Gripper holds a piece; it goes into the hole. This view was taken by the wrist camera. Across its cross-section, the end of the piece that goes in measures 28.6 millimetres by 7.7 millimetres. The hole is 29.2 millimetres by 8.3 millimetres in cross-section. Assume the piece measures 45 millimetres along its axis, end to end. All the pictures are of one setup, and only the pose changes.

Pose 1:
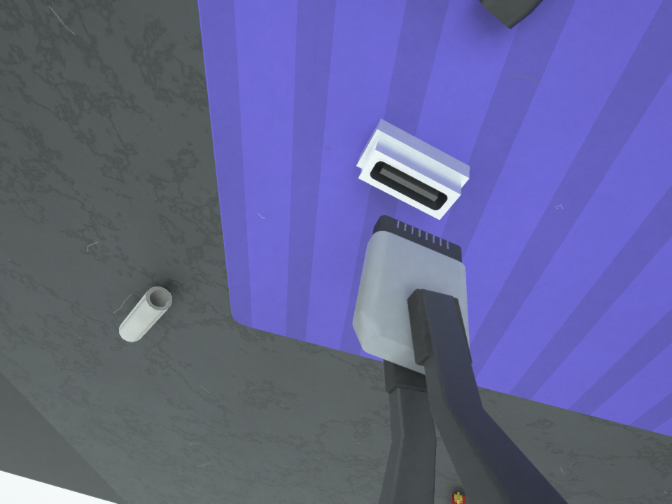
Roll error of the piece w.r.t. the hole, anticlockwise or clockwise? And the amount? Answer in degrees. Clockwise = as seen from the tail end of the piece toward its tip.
anticlockwise, 3 degrees
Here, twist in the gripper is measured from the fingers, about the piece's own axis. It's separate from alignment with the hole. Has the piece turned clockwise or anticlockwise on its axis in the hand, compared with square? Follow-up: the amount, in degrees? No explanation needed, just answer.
0 degrees
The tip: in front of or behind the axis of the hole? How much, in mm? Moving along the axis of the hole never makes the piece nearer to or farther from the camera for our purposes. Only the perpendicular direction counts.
behind, 2.0 mm
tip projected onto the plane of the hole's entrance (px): (424, 193)
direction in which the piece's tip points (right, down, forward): [0.18, -0.67, 0.72]

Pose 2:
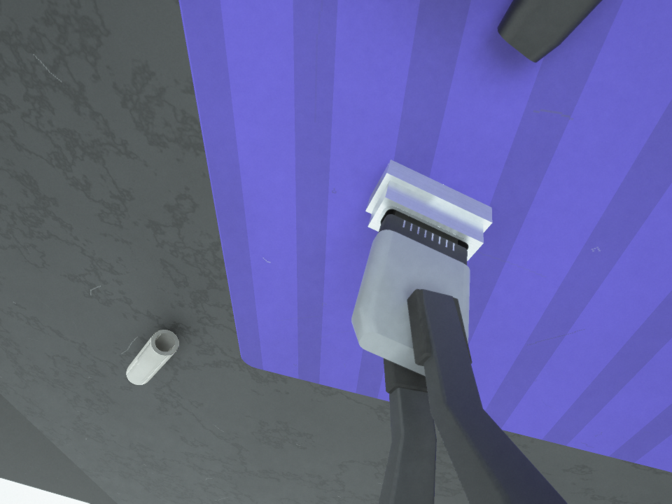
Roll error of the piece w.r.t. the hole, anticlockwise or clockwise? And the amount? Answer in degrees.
0 degrees
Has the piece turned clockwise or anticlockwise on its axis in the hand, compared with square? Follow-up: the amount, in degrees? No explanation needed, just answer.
0 degrees
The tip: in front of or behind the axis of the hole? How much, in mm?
0.0 mm
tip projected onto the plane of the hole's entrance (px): (424, 234)
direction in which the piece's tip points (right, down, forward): [0.24, -0.66, 0.71]

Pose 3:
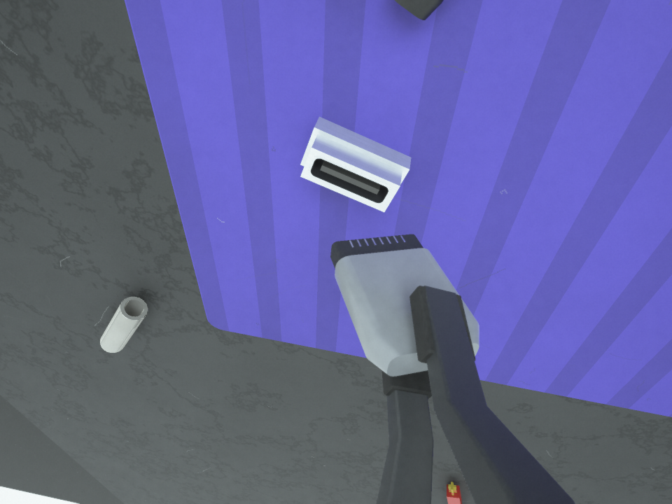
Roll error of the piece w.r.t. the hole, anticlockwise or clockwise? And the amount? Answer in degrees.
anticlockwise, 15 degrees
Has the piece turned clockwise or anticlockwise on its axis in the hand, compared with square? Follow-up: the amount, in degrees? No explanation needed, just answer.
anticlockwise, 13 degrees
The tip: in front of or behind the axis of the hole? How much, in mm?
behind, 2.3 mm
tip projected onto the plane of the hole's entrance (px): (383, 194)
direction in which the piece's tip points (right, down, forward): [-0.26, -0.62, 0.74]

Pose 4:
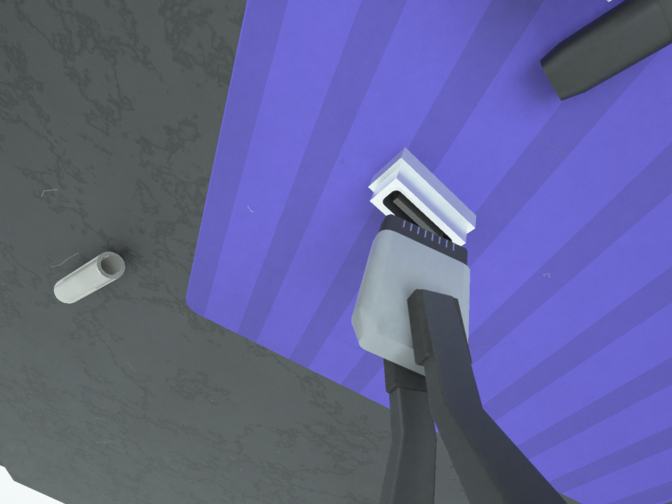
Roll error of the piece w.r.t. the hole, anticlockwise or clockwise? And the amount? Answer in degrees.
anticlockwise, 17 degrees
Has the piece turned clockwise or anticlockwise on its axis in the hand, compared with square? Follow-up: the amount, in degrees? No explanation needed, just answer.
0 degrees
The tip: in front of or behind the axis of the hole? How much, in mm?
in front, 4.9 mm
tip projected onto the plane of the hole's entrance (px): (429, 212)
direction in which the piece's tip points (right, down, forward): [0.24, -0.66, 0.71]

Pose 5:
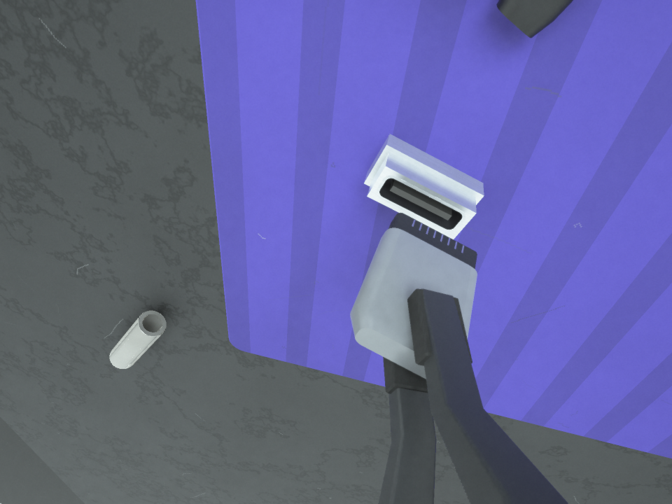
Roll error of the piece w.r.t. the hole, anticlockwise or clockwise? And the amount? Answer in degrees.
anticlockwise, 3 degrees
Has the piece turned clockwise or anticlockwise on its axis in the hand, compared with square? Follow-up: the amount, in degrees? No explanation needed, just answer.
0 degrees
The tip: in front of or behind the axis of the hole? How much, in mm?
behind, 3.2 mm
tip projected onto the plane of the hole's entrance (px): (435, 213)
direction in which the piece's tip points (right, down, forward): [0.33, -0.65, 0.69]

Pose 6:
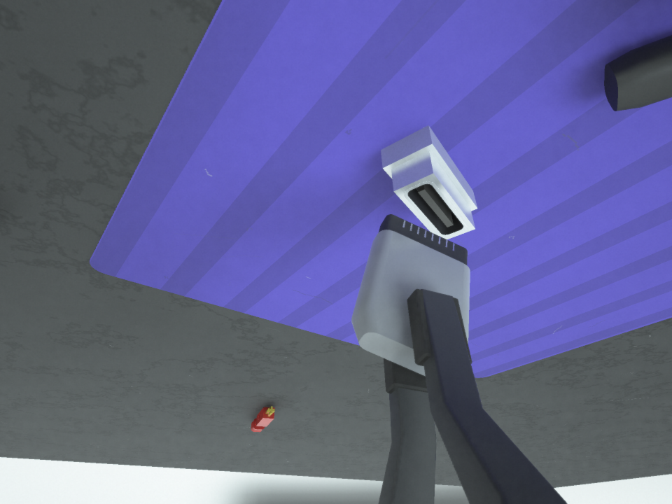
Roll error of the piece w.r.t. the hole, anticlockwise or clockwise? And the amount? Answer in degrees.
anticlockwise, 35 degrees
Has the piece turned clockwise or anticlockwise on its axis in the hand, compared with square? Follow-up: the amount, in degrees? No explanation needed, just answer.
0 degrees
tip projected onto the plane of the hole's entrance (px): (419, 211)
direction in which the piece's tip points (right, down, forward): [0.24, -0.66, 0.71]

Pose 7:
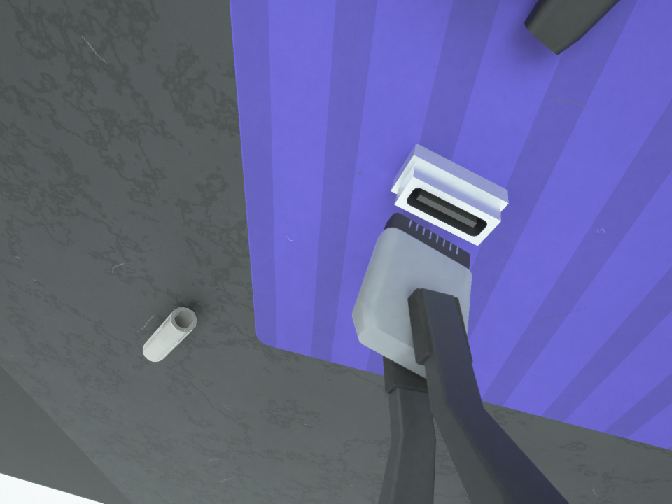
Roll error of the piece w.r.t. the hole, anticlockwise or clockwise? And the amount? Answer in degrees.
clockwise, 3 degrees
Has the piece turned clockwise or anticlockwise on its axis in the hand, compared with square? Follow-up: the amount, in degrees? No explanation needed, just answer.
clockwise, 4 degrees
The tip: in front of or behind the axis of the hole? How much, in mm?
in front, 2.3 mm
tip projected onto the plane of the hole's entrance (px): (432, 206)
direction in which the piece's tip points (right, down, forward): [0.28, -0.64, 0.72]

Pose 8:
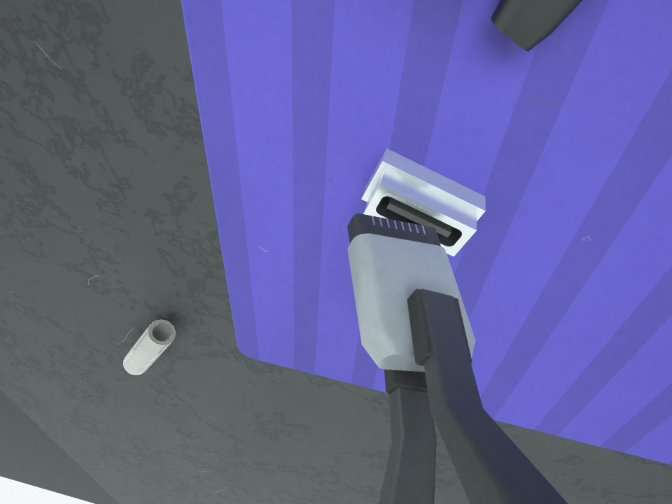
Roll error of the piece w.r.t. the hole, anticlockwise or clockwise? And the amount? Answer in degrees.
anticlockwise, 1 degree
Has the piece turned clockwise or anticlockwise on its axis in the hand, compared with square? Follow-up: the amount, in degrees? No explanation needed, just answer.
0 degrees
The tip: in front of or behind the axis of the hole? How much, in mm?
in front, 2.8 mm
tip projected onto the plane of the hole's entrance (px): (396, 211)
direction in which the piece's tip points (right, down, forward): [-0.10, -0.77, 0.63]
